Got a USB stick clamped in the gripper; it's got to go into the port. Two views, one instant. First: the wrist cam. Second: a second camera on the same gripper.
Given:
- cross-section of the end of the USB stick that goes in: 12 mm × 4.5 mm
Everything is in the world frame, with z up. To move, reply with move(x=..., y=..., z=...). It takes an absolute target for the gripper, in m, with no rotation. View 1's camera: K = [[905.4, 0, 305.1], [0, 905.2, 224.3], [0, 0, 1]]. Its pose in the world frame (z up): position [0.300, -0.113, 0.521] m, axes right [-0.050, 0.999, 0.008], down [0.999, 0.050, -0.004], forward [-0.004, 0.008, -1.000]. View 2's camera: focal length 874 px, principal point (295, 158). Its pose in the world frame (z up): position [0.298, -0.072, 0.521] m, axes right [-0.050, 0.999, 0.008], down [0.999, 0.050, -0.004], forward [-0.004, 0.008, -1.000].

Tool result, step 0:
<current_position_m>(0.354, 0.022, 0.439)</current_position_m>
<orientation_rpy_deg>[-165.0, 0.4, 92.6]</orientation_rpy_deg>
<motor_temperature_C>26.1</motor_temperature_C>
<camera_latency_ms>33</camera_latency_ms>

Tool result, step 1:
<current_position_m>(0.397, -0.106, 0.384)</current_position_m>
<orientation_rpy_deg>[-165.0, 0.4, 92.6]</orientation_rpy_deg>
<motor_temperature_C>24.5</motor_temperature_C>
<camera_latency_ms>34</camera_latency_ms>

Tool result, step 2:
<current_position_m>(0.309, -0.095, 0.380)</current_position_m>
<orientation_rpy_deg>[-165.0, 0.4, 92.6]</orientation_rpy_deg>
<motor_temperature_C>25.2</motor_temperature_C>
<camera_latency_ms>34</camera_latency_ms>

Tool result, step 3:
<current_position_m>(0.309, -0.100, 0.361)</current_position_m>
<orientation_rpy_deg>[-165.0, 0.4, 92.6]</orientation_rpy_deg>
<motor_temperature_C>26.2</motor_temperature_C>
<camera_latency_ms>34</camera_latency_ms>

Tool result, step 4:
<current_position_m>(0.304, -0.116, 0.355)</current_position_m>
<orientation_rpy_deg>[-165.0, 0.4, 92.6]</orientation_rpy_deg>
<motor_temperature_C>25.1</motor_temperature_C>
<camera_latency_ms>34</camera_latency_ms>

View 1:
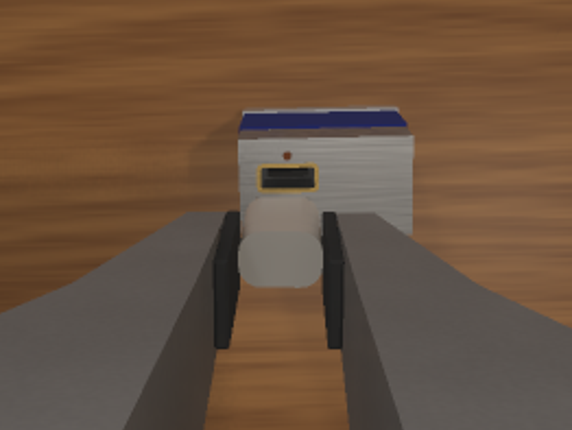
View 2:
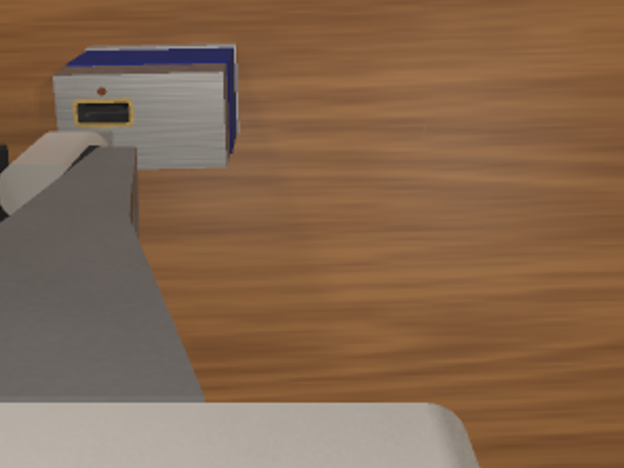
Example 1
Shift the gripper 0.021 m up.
move(x=0.304, y=-0.116, z=0.376)
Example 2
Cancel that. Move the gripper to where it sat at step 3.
move(x=0.309, y=-0.100, z=0.361)
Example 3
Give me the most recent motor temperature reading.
25.1 C
